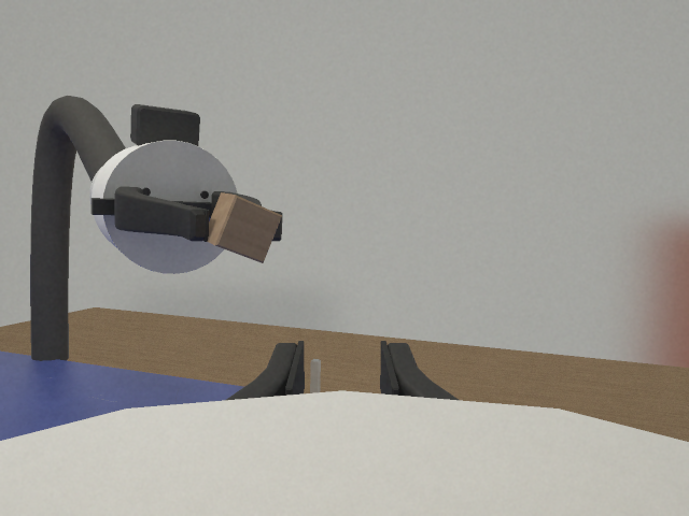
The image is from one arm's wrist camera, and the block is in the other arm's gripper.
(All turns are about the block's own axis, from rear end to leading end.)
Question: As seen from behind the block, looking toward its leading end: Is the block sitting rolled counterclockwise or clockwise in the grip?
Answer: Counterclockwise
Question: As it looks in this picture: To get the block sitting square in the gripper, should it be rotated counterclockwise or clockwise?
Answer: Counterclockwise
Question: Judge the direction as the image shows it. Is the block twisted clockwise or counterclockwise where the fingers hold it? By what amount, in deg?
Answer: Clockwise, 20.5 degrees
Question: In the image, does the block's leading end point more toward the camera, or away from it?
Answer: Toward
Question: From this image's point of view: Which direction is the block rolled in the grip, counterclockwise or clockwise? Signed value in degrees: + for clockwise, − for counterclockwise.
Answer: +20.5
